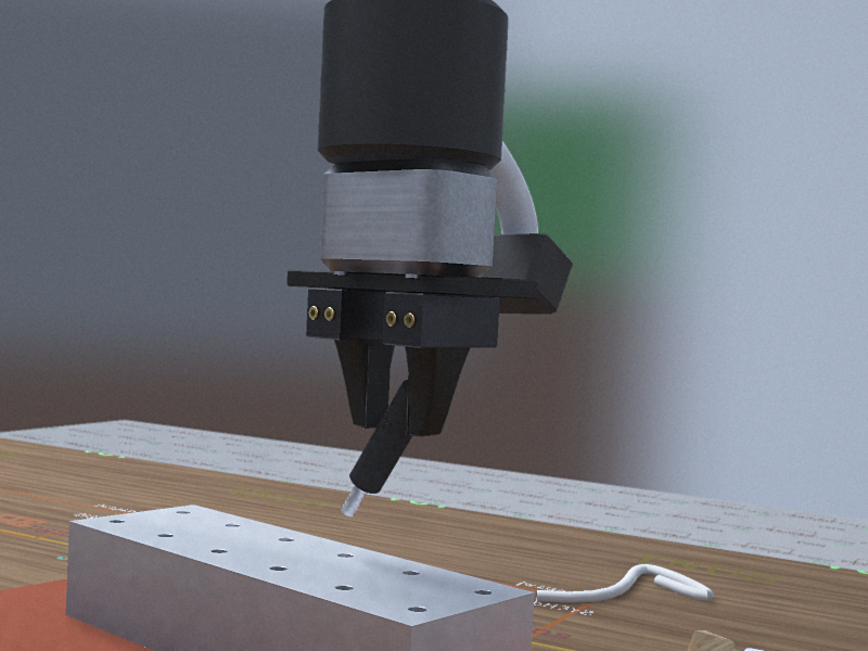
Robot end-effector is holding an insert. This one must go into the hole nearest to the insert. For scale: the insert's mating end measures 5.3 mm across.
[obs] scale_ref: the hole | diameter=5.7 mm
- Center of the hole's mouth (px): (345, 555)
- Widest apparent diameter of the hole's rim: 16 px
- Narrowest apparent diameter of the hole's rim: 4 px
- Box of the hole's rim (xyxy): [337, 553, 353, 557]
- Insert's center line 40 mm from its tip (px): (398, 424)
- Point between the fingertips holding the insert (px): (396, 430)
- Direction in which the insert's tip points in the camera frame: [-0.46, 0.80, 0.37]
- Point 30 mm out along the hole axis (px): (349, 471)
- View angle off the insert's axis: 58.4°
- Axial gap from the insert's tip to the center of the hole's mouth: 15.6 mm
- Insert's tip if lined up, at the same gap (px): (347, 511)
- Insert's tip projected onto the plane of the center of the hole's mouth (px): (345, 555)

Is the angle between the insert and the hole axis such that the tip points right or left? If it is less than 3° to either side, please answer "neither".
Left

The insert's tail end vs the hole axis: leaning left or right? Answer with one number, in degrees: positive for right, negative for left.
23.5

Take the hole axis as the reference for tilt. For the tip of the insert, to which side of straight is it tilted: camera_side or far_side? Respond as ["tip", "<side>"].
["tip", "far_side"]

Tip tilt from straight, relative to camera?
23.8° away from the camera.
